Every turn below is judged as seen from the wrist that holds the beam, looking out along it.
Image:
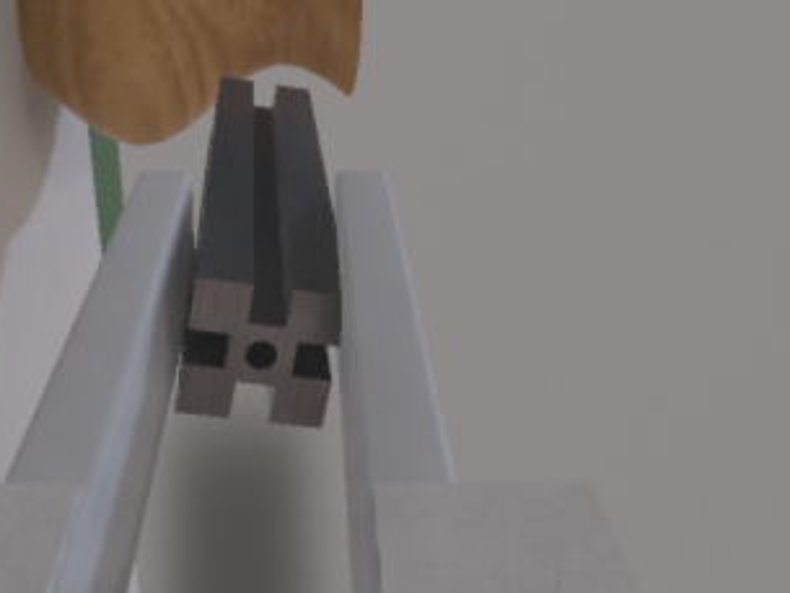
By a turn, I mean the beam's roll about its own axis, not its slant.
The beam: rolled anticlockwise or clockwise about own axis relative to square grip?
Clockwise
